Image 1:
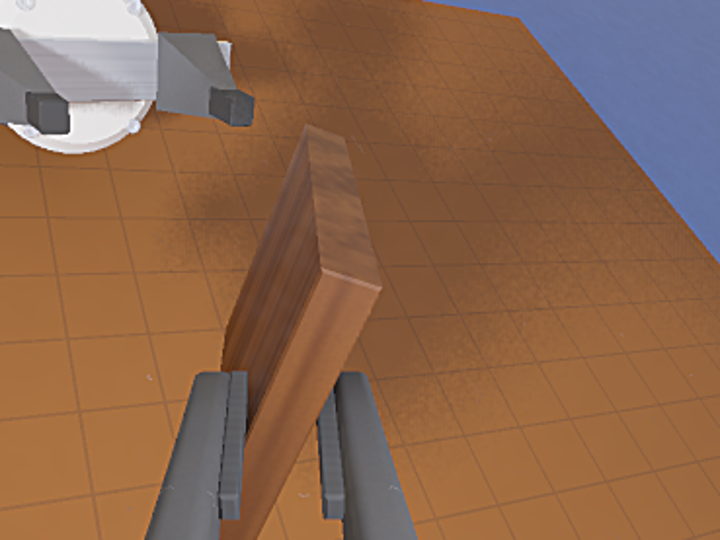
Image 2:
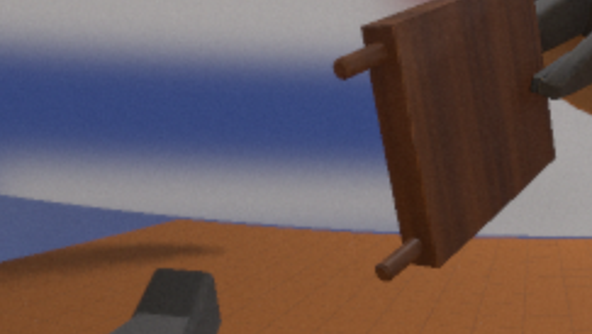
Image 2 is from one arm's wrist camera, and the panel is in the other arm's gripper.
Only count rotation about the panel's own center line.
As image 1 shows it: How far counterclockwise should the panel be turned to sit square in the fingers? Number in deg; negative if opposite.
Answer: 20

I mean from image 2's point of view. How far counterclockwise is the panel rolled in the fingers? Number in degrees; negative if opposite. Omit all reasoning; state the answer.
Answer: 20

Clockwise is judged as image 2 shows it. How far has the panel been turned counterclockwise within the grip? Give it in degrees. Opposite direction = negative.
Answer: 20
